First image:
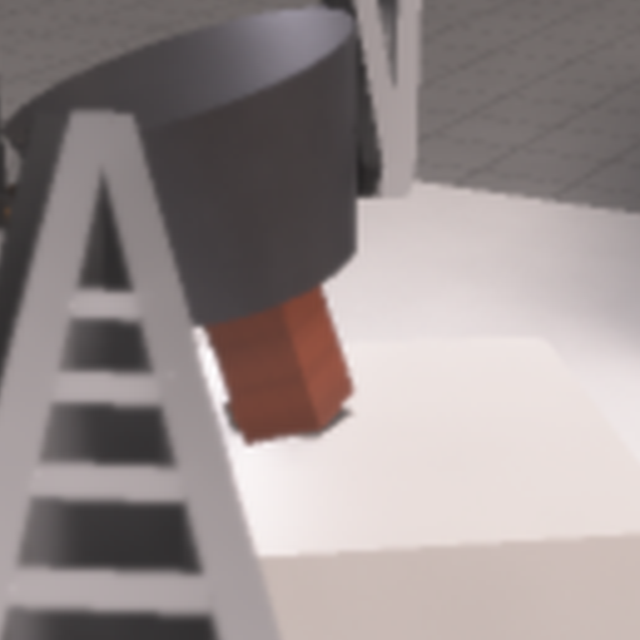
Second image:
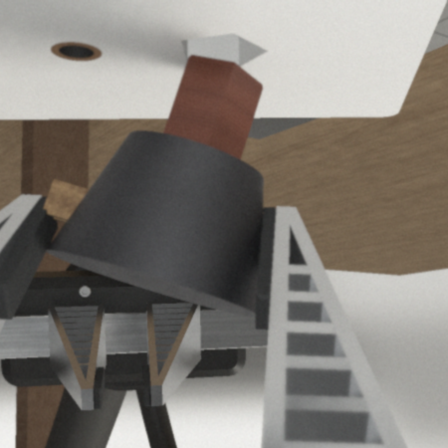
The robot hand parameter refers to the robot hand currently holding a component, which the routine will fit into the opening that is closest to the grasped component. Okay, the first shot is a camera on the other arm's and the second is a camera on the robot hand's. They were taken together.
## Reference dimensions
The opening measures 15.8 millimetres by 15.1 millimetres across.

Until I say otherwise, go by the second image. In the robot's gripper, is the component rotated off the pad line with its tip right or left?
Right
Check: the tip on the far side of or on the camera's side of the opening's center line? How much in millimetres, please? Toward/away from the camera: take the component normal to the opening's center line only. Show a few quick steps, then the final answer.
The second image: tip at (224, 72), opening at (222, 51)
The first image: tip at (292, 415), opening at (284, 415)
Let g be the gap along the axis, d the offset away from the second image's camera, and s the offset to the right in the second image
s ≈ 0.4 mm
In the second image it looks 3.9 mm out along the axis: 0.93 g + 0.37 d = 3.9
In the first image it looks 0.0 mm out along the axis: 0.93 g - 0.35 d + 0.03 s = 0.0
Solving: g = 2.0 mm, d = 5.4 mm
So: Far side, 5.4 mm
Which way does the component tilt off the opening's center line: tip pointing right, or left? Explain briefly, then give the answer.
Tip at (224, 72)
30 mm back along its center line: (175, 224)
If it were straight, that would be at (225, 232)
The difference has a component of 50.5 px left
At about 5.57 px/mm, that's 50.5 / 5.57 = 9.1 mm
Its rear end leans asin(9.1 / 30) = 18° that way, so its tip points right
So: Right
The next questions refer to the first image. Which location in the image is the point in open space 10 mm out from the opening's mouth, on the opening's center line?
(284, 333)
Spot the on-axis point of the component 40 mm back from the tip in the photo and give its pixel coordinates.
(183, 88)
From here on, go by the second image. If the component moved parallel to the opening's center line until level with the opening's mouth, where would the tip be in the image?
(224, 62)
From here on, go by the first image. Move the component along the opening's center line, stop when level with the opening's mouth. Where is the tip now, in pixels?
(292, 432)
